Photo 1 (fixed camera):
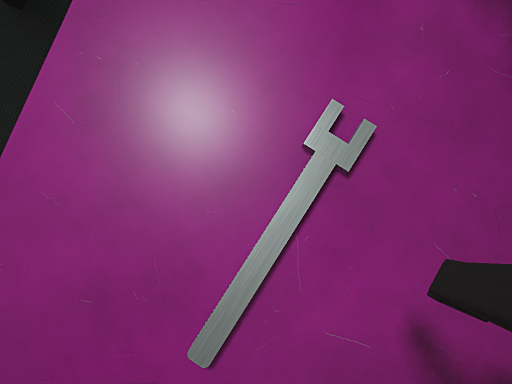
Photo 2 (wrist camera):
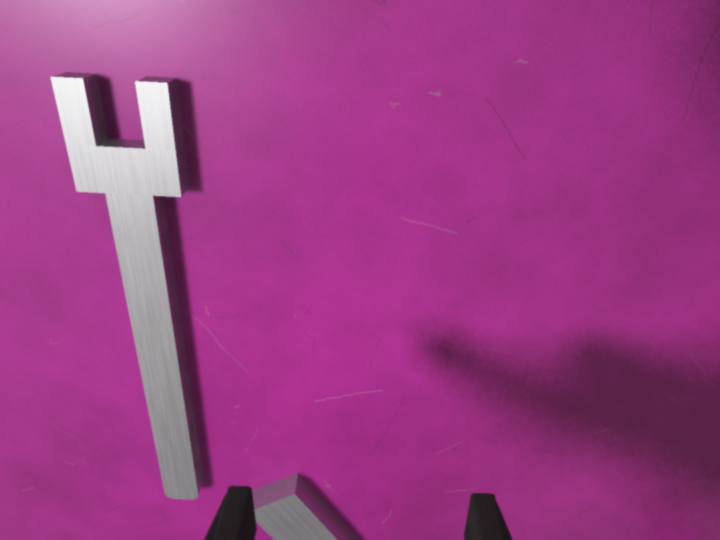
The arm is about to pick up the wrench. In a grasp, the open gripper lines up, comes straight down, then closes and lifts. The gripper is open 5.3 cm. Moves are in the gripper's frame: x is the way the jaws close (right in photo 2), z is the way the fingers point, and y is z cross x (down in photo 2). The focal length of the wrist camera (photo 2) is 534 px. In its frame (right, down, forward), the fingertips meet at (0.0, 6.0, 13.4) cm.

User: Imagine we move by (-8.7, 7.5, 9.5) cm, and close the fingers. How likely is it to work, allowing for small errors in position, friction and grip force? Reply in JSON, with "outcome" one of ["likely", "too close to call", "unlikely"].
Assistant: {"outcome": "too close to call"}
